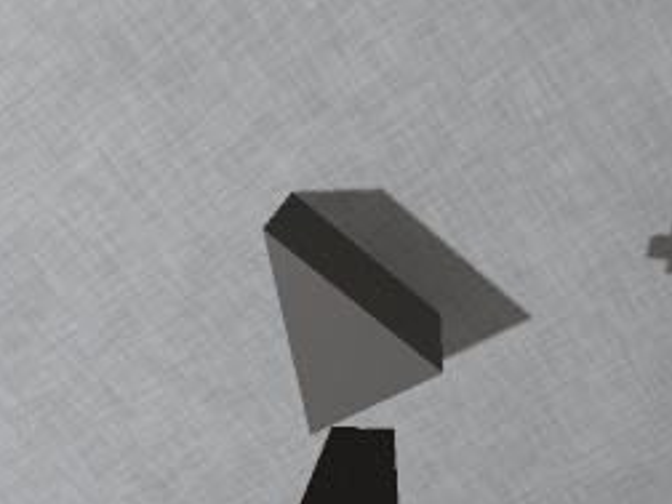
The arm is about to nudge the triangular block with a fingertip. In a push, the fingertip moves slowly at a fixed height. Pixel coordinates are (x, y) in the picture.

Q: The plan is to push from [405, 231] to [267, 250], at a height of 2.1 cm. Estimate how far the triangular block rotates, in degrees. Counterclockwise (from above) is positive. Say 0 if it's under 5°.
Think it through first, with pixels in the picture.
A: In the picture, it goes mostly left.
The center of mass is at [348, 319].
The push's line passes above the center of mass.
Pushing left, above the center of mass, turns it counterclockwise.
Answer: 27
